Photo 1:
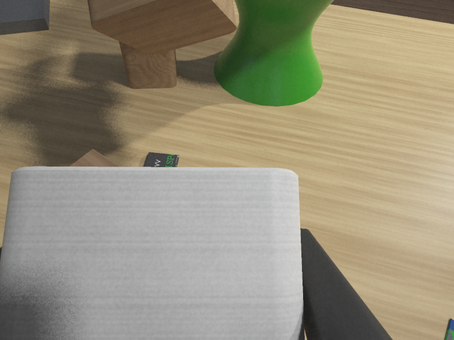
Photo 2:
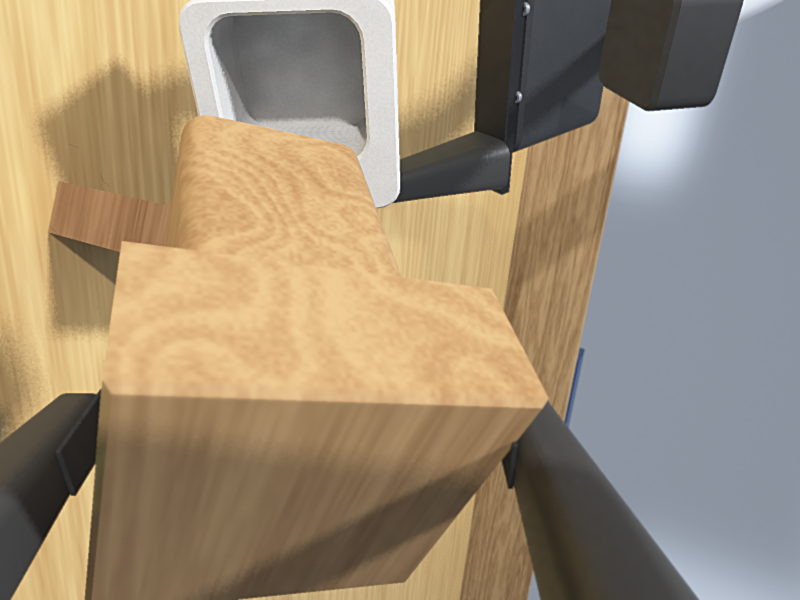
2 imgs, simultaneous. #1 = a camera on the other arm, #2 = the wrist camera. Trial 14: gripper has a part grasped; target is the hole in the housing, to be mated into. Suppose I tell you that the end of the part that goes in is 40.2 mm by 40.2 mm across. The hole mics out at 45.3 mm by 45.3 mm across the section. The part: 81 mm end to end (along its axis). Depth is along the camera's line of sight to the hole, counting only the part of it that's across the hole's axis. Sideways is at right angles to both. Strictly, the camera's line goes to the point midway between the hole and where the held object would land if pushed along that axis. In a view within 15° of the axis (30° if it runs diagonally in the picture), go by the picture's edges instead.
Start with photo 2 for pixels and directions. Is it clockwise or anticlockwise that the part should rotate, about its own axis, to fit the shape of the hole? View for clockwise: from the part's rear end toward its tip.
anticlockwise
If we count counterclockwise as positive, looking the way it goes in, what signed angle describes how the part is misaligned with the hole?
-21.5°
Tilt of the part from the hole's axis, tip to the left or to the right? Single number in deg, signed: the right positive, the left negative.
-15.3
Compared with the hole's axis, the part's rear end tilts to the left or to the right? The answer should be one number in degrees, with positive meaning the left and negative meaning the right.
-15.3
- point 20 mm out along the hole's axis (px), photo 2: (281, 115)
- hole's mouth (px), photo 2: (291, 94)
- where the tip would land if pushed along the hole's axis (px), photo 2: (291, 124)
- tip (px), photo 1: (170, 28)
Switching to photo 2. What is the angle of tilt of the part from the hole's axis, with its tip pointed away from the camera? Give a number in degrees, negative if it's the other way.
-1.9
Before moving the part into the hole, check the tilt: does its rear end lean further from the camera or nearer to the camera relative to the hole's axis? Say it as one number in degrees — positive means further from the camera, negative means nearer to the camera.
1.9
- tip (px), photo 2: (261, 204)
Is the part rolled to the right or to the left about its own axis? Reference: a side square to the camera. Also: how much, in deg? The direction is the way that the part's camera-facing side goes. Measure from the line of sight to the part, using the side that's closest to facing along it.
right, 18.2°
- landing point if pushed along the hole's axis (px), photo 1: (163, 187)
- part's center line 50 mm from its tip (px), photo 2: (282, 359)
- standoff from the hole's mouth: 56.9 mm
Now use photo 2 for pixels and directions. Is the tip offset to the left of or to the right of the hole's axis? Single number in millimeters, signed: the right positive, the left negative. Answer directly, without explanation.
3.5
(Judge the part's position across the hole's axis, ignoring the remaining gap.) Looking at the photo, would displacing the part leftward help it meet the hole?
Yes
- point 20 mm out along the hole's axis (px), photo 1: (194, 127)
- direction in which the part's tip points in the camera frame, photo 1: [0.15, 0.99, 0.03]
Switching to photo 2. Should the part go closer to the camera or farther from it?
Closer
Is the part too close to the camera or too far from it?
Too far
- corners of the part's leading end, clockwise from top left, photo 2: (185, 109), (364, 149), (318, 276), (163, 258)
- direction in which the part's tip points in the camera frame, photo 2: [-0.24, -0.68, 0.69]
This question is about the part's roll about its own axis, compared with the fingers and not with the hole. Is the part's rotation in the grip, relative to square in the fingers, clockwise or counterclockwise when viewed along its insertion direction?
Clockwise
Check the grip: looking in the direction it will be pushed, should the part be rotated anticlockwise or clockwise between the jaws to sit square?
It should be rotated anticlockwise between the jaws.
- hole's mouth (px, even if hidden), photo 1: (193, 187)
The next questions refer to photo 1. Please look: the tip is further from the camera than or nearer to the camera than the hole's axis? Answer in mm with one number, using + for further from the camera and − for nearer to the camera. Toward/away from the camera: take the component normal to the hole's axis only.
2.2
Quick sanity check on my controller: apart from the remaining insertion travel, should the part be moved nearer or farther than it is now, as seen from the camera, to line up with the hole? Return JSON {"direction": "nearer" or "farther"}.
{"direction": "nearer"}
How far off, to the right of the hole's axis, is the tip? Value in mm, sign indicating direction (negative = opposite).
-9.2
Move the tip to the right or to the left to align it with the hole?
right
